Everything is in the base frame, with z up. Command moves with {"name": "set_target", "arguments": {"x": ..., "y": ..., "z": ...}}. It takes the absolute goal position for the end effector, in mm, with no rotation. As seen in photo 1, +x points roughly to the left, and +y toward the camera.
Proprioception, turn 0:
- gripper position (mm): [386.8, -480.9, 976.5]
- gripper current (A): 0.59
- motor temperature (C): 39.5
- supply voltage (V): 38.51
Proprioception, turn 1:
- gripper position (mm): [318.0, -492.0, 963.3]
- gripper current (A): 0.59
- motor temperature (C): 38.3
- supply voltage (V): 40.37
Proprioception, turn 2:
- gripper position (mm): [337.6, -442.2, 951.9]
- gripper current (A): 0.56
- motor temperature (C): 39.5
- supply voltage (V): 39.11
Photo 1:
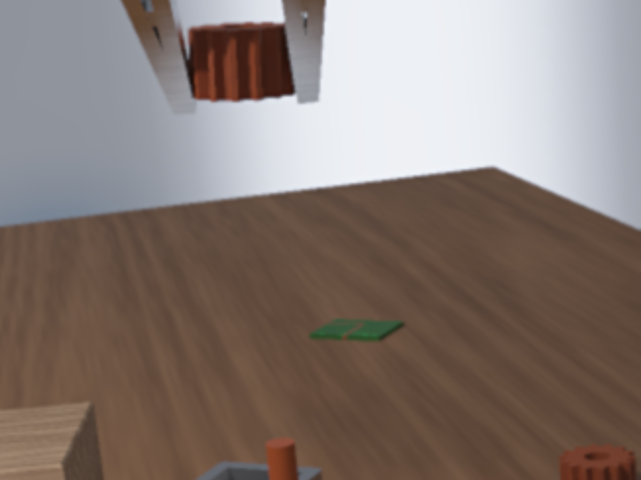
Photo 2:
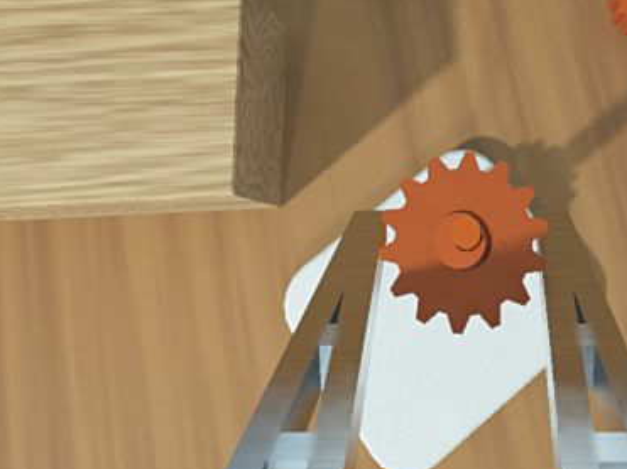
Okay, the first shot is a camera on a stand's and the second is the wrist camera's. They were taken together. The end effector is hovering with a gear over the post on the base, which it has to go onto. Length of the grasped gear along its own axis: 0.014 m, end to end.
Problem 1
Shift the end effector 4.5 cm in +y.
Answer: {"name": "set_target", "arguments": {"x": 337.6, "y": -397.2, "z": 951.9}}
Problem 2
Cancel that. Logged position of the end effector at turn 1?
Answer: [318.0, -492.0, 963.3]
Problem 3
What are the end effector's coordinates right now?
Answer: [337.6, -442.2, 951.9]
